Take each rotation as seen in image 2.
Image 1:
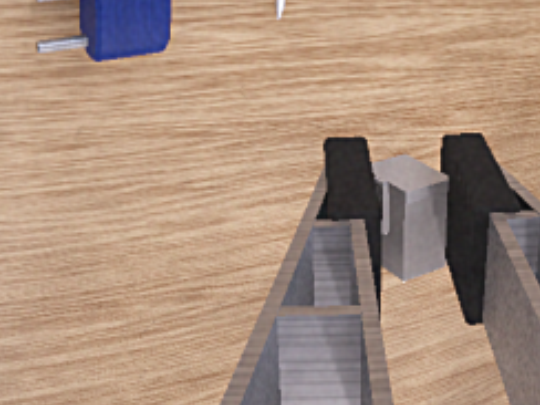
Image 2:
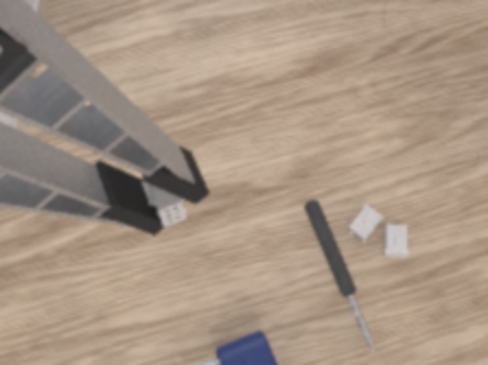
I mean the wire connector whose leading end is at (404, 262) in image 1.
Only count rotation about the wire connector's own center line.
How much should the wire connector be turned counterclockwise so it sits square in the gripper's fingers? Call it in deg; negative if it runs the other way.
30
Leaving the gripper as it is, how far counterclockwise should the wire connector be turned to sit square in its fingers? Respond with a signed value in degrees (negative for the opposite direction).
30
